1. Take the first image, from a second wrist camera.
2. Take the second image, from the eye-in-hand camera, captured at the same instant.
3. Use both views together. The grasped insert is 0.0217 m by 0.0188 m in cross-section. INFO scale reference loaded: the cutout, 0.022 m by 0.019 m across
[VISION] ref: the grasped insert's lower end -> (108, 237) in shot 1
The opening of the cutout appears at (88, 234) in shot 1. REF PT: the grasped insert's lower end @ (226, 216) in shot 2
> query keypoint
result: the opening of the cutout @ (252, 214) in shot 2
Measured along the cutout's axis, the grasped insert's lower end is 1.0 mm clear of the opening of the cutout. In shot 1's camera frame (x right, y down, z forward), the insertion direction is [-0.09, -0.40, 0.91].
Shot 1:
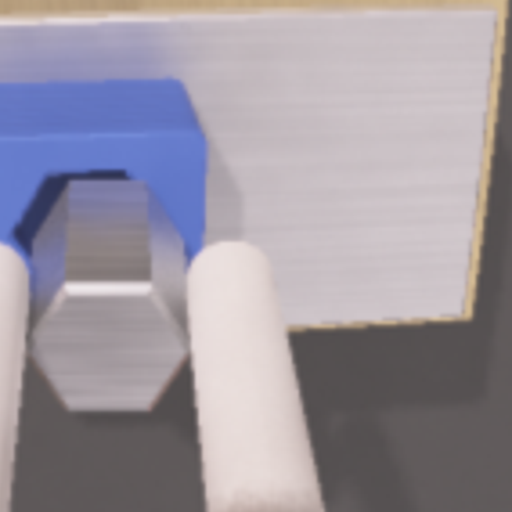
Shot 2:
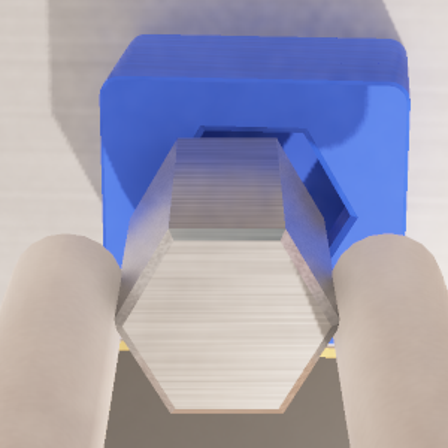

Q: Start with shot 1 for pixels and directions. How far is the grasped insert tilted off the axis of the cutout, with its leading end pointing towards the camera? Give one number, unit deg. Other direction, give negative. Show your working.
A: If it were straight, the grasped insert would be seen about 27° from end-on
It's seen about 27° from end-on
Its tail end leans 27 - 27 = 0°
So: 0
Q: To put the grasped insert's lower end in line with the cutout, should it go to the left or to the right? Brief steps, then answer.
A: Leading end at (108, 237), cutout at (88, 234)
Gap along the axis ≈ 1.0 mm
Pushed straight in, it lands at (107, 234)
Its miss has a component of 19.2 px to the right
Scale that way ≈ 6.86 px/mm
Offset = 19.2 / 6.86 = 2.8 mm
So: left
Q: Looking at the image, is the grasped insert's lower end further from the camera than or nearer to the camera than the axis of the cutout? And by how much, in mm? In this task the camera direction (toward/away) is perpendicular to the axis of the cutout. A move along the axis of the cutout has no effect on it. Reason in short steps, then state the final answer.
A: Shot 1: leading end at (108, 237), cutout at (88, 234)
Shot 2: leading end at (226, 216), cutout at (252, 214)
Let g be the gap along the axis, d the offset away from shot 1's camera, and s the offset to the right in shot 1
s ≈ 2.8 mm
In shot 1 it looks 0.9 mm out along the axis: 0.45 g + 0.89 d - 0.01 s = 0.9
In shot 2 it looks 0.8 mm out along the axis: 0.33 g - 0.88 d + 0.34 s = 0.8
Solving: g = 1.0 mm, d = 0.5 mm
So: 0.5 mm further
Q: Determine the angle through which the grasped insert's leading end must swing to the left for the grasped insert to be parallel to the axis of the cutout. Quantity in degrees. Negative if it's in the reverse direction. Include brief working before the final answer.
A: Leading end at (108, 237)
30 mm back along its center line: (108, 343)
If it were straight, that would be at (129, 343)
The difference has a component of 20.5 px to the left
At about 7.9 px/mm, that's 20.5 / 7.9 = 2.6 mm
Its tail end leans asin(2.6 / 30) = 5° that way, so its leading end points to the right
So: 5
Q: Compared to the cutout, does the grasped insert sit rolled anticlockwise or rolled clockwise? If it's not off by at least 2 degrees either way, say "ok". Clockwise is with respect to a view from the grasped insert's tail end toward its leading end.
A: ok
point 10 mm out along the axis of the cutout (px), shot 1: (93, 266)
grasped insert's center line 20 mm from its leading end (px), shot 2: (226, 279)
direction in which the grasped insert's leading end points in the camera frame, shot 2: [0.00, -0.32, 0.95]
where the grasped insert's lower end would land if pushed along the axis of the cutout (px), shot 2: (227, 213)
